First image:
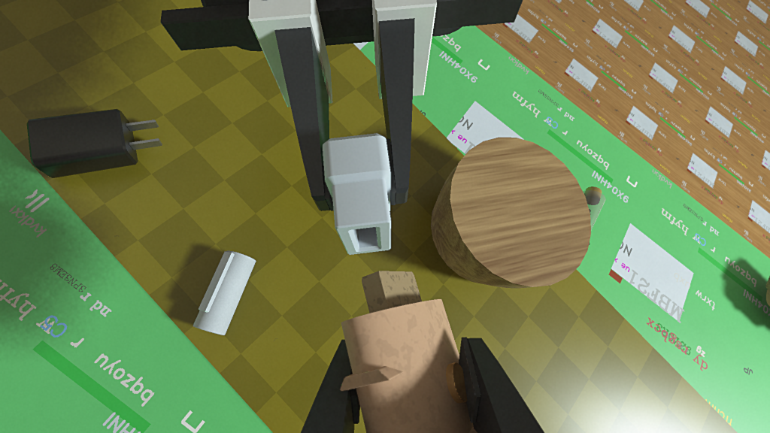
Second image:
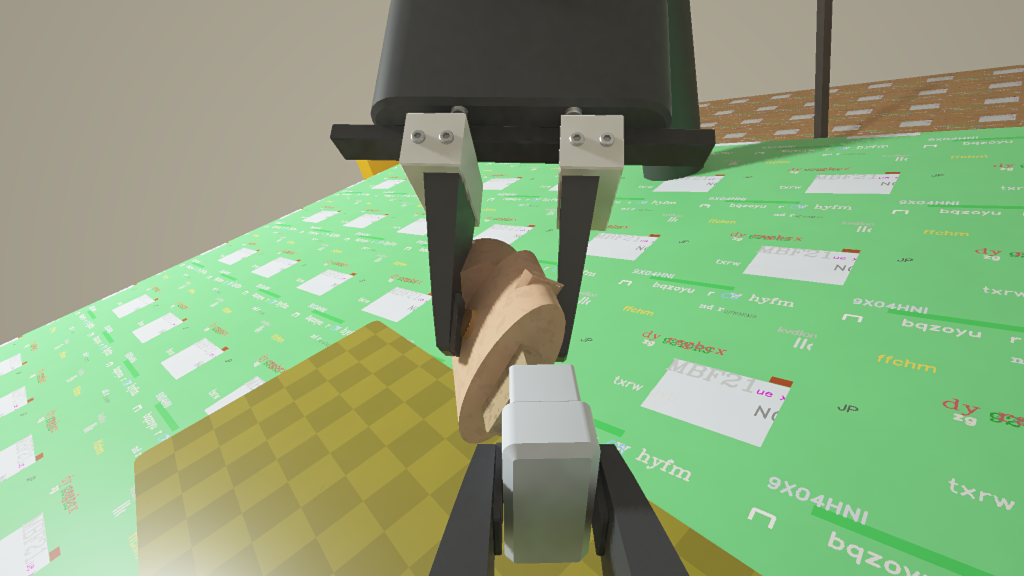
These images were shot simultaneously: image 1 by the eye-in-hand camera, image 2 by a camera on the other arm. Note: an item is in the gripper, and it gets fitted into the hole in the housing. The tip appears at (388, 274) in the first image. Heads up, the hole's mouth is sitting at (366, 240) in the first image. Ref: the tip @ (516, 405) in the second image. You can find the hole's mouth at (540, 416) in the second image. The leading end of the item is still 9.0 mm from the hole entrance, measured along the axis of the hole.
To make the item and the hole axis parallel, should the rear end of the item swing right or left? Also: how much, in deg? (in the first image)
left, 8.4°
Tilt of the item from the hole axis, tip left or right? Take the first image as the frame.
left
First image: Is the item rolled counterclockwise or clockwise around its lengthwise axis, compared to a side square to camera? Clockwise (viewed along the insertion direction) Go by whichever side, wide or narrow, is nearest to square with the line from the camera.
counterclockwise
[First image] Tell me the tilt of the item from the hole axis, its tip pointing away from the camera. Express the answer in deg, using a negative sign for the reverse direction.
-0.8
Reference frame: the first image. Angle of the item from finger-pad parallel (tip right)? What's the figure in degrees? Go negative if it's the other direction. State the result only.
-14.9
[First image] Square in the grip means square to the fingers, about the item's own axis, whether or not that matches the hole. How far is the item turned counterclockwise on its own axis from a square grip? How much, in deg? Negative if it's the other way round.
28.4
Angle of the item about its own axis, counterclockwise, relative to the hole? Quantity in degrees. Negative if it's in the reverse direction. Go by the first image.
28.6
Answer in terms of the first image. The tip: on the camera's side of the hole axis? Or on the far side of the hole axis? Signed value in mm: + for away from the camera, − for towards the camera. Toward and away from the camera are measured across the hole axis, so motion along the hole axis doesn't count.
5
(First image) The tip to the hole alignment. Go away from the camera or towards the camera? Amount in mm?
towards, 5 mm
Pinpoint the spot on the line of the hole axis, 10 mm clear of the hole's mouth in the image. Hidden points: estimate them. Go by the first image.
(370, 277)
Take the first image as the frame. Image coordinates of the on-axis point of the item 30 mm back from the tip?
(420, 388)
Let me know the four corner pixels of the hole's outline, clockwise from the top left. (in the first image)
(352, 230), (375, 228), (378, 248), (359, 251)
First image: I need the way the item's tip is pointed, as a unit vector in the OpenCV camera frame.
[-0.27, -0.92, 0.29]
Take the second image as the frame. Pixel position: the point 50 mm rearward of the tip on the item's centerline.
(490, 301)
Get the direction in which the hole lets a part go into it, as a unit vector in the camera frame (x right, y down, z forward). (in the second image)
[0.02, 0.50, -0.87]
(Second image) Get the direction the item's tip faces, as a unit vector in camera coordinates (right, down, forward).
[0.16, 0.48, -0.86]
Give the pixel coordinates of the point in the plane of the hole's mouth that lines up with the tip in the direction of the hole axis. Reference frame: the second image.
(517, 433)
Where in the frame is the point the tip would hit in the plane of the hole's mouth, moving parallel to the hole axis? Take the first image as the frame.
(385, 243)
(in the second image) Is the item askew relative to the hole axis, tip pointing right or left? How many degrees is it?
right, 8.5°
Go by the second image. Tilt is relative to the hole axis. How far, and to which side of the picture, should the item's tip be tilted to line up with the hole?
8.5° to the left
